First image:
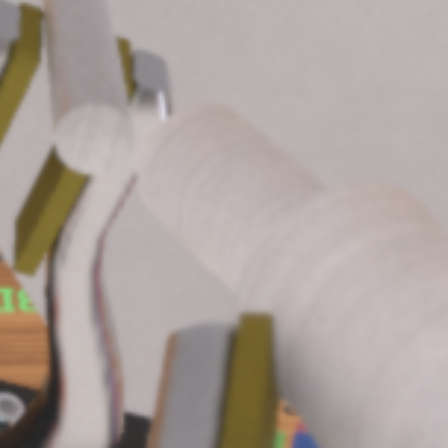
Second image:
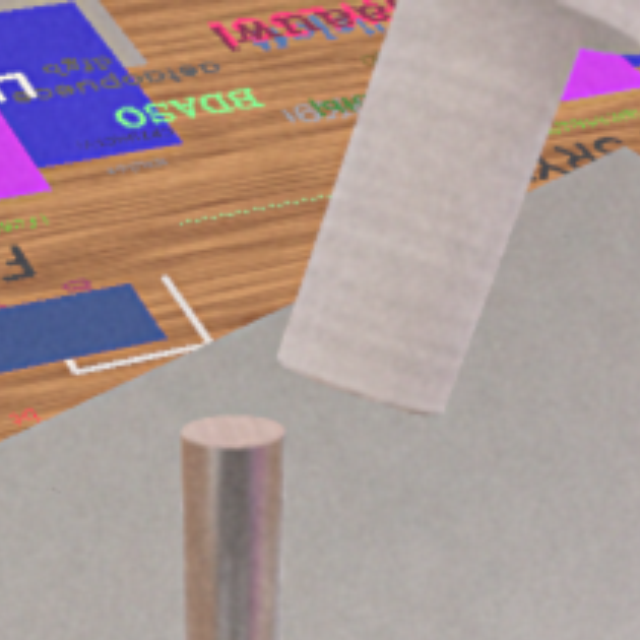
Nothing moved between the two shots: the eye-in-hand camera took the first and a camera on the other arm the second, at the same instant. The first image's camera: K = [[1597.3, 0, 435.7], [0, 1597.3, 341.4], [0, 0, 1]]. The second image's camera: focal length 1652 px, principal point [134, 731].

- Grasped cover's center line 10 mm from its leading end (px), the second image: [418, 219]
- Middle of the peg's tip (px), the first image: [94, 139]

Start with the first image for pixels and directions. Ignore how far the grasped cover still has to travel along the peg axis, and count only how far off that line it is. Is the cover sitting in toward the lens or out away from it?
out

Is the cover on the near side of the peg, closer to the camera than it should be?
No
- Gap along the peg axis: 1.9 mm

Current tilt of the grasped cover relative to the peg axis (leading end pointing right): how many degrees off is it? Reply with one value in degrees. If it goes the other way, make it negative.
-20

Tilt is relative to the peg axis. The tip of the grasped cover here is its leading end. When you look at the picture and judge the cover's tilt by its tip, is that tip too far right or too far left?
The tip is too far left.
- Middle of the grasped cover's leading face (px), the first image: [195, 162]
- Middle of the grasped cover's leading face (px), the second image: [358, 388]
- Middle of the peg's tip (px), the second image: [233, 431]
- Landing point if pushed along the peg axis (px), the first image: [192, 151]
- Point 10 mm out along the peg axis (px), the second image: [233, 257]
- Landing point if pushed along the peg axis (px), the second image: [356, 419]
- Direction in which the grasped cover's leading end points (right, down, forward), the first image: [-0.56, -0.49, 0.67]

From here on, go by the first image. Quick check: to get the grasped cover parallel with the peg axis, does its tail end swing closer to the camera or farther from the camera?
Closer

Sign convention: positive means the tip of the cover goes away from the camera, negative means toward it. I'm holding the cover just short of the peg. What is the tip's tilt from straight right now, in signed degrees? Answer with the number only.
-3
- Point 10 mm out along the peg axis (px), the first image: [103, 200]
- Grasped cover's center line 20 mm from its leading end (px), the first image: [325, 279]

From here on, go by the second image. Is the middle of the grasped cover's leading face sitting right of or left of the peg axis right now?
Right
